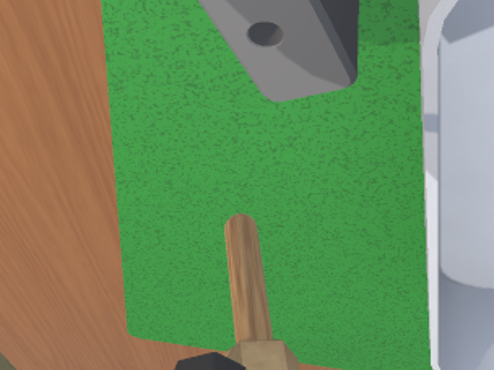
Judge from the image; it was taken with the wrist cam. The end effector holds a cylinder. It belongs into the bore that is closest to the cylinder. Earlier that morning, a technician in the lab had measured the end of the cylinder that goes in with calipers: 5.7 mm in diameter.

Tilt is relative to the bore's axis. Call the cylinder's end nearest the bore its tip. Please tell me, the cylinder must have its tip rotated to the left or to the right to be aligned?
To the right.
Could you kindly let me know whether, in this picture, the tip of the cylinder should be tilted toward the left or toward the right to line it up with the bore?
The tip should be tilted toward the right.
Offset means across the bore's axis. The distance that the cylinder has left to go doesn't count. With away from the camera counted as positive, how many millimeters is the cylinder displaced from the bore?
1 mm
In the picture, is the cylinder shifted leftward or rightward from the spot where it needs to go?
It's shifted leftward.
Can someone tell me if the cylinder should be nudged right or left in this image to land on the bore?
It should be nudged right.
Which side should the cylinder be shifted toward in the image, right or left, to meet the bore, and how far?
Right, 1 mm
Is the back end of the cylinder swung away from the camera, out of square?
No
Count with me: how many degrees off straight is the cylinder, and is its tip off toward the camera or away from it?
12 degrees, away from the camera.
